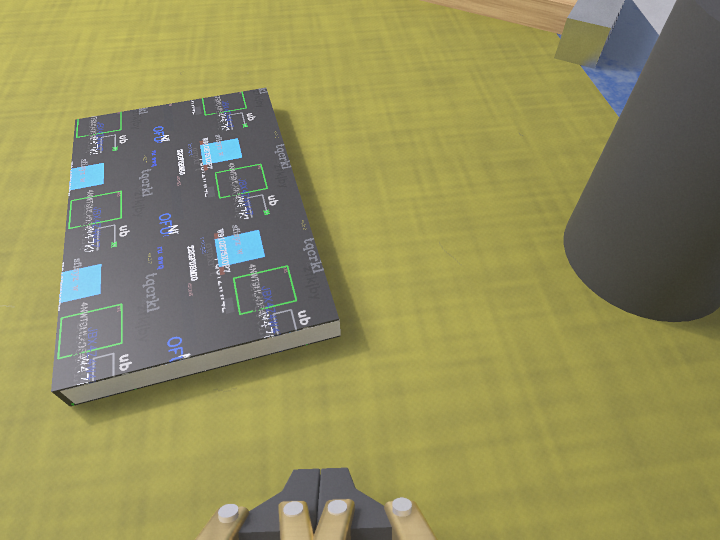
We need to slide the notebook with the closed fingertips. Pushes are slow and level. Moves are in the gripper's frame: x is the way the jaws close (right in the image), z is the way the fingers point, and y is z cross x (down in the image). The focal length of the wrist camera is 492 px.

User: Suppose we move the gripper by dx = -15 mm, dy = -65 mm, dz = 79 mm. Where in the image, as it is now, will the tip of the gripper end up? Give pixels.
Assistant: (289, 223)

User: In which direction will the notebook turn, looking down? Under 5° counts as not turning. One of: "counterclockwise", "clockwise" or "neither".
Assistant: counterclockwise
